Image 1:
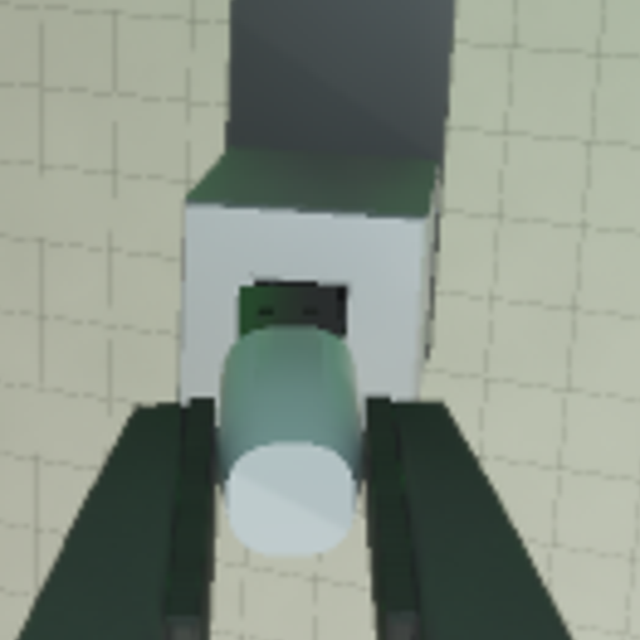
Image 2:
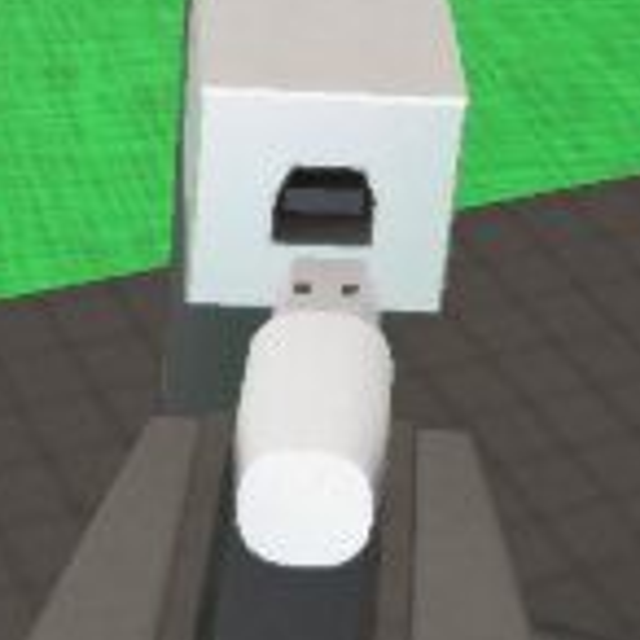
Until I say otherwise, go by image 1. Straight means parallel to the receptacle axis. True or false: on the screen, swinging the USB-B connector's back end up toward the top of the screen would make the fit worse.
False
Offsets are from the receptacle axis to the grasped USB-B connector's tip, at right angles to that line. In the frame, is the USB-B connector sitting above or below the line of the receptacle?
Above
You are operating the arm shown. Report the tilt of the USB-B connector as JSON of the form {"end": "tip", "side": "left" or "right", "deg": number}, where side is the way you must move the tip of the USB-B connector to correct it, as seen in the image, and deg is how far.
{"end": "tip", "side": "right", "deg": 6}
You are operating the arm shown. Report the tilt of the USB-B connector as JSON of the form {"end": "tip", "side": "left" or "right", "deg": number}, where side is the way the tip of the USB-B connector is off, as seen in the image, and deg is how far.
{"end": "tip", "side": "left", "deg": 6}
